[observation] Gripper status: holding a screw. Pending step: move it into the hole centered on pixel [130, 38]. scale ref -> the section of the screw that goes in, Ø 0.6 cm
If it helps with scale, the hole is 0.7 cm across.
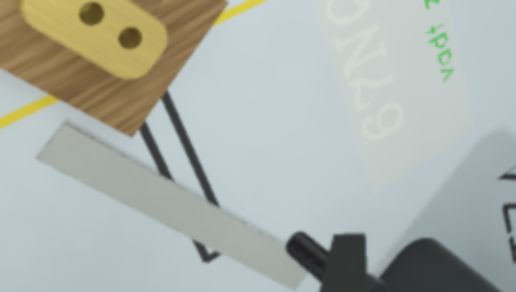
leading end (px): [296, 243]
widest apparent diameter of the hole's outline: 24 px
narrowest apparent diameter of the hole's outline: 22 px
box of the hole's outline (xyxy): [118, 26, 142, 49]
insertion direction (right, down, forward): [-0.53, -0.28, 0.80]
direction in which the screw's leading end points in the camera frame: [-0.60, -0.24, 0.76]
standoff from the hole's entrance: 87.0 mm
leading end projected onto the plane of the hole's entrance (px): [167, 106]
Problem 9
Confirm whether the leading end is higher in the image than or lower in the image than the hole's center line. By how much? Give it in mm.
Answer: 23.8 mm lower
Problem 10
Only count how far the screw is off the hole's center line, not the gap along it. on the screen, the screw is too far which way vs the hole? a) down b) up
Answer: a
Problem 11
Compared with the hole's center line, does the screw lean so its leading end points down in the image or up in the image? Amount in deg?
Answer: 1° down
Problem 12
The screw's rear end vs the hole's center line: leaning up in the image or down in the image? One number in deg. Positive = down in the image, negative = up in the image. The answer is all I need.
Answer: -1
